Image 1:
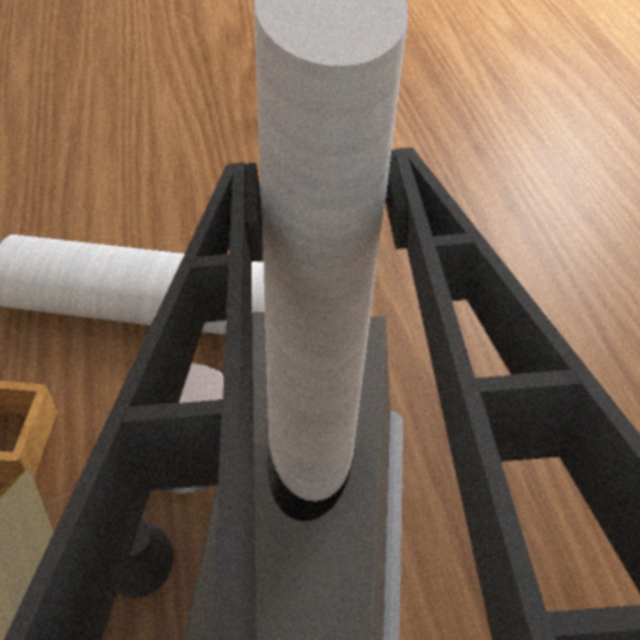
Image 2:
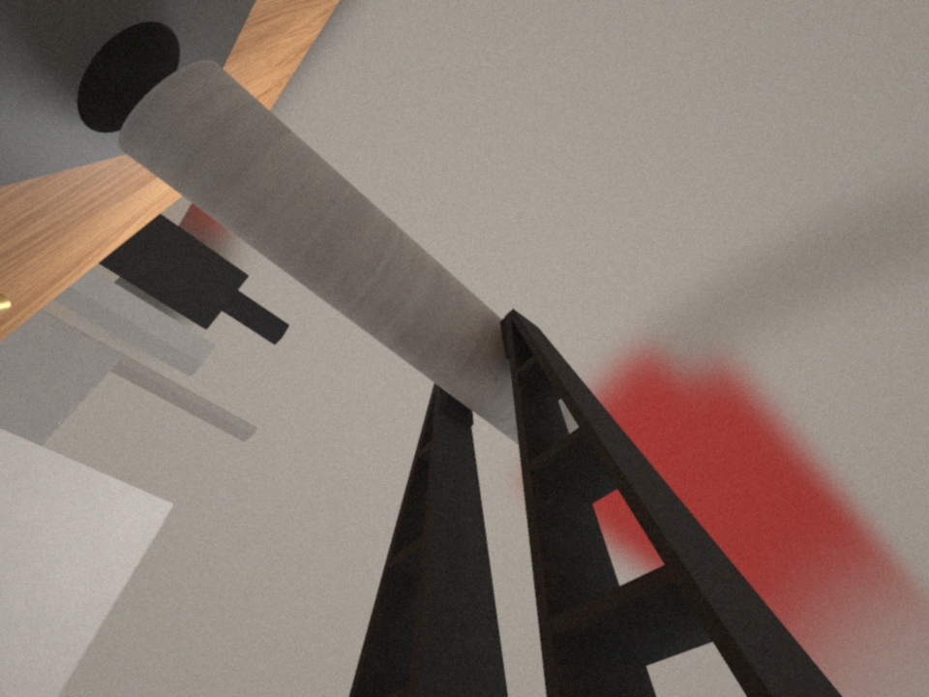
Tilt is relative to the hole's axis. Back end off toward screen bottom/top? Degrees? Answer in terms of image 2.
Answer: Toward screen bottom, 7°

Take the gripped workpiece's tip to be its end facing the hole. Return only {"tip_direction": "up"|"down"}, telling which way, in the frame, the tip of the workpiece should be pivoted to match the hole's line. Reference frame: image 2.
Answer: {"tip_direction": "down"}

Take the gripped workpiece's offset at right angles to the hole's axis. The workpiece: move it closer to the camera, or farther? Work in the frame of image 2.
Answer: Closer

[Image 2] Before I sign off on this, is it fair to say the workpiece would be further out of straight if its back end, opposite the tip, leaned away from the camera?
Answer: Yes

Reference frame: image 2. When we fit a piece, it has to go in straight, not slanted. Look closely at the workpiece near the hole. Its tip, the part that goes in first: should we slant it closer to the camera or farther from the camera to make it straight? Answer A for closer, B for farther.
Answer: B

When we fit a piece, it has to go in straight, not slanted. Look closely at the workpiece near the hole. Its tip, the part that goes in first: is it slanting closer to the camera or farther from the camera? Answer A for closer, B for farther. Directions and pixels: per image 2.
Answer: A
